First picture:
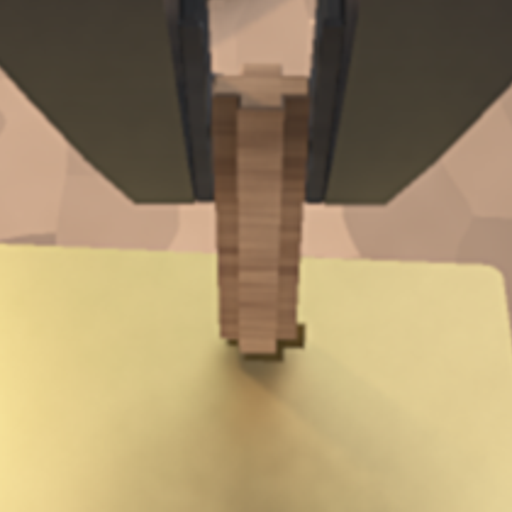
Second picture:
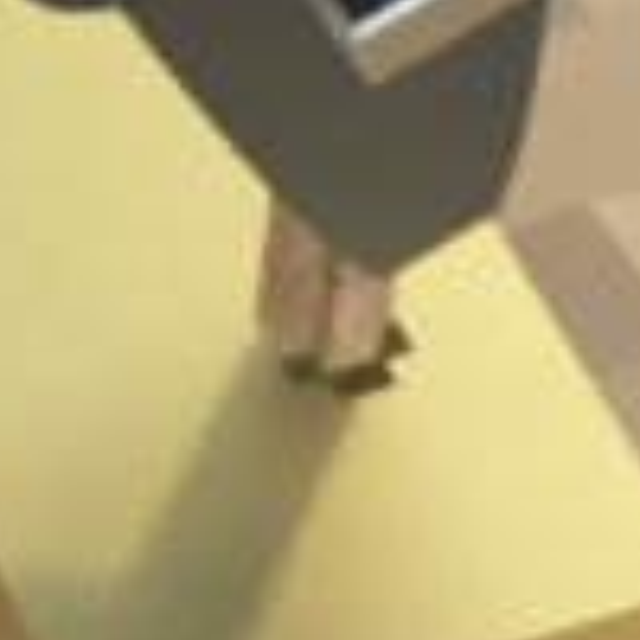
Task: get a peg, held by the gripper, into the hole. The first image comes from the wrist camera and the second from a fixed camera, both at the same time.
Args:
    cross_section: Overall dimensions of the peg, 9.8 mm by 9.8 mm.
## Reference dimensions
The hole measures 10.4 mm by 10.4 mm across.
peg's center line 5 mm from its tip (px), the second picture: (328, 280)
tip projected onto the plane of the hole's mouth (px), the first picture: (257, 340)
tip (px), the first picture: (257, 329)
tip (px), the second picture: (322, 325)
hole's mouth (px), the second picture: (342, 347)
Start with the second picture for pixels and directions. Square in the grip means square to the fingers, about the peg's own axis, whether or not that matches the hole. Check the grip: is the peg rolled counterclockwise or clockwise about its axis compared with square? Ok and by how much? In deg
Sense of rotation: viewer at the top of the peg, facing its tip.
0°
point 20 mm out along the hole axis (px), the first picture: (268, 194)
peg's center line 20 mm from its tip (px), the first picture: (259, 180)
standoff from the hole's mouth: 2 mm
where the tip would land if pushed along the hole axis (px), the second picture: (320, 342)
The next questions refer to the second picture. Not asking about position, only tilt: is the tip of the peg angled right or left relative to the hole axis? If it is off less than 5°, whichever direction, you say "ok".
ok
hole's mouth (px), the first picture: (266, 334)
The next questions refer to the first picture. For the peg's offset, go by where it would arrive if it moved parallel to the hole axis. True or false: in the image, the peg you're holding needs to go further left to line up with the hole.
False
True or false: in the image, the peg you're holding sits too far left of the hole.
True
